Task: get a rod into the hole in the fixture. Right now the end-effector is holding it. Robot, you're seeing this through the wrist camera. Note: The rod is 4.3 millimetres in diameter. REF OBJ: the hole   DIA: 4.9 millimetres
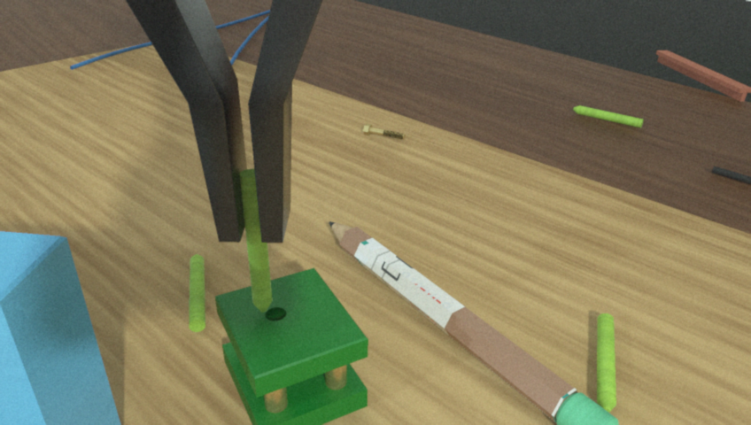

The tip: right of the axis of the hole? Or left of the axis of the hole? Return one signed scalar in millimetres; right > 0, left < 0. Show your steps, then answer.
Tip at (263, 310), hole at (275, 314)
Gap along the axis ≈ 1.6 mm
Pushed straight in, it lands at (263, 315)
Its miss has a component of 12.0 px left
Scale that way ≈ 4.45 px/mm
Offset = 12.0 / 4.45 = 2.7 mm
Final answer: -2.7

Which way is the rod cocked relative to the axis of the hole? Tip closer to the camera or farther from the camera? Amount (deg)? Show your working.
If it were straight, the rod would be seen about 51° from end-on
It's seen about 53° from end-on
Its upper end leans 53 - 51 = 2° farther from the camera, so its tip points closer to the camera
Final answer: closer, 2 degrees

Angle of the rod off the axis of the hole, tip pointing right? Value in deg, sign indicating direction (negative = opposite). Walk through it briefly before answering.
Tip at (263, 310)
30 mm back along its center line: (252, 191)
If it were straight, that would be at (251, 194)
The difference has a component of 0.6 px right
At about 5.03 px/mm, that's 0.6 / 5.03 = 0.1 mm
Its upper end leans asin(0.1 / 30) = 0° that way
Final answer: 0
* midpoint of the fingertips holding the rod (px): (256, 224)
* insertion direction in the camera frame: [-0.02, 0.86, 0.50]
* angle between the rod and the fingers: 4 degrees
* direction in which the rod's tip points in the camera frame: [-0.01, 0.88, 0.47]
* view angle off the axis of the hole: 51 degrees
